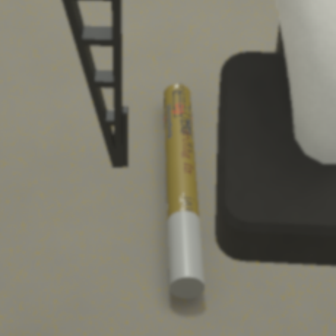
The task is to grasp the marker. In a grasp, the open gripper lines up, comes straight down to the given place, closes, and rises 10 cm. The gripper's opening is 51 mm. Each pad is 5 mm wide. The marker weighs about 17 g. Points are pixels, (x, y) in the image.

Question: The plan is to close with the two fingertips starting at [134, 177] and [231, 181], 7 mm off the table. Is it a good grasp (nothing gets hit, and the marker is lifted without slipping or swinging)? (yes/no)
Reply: yes
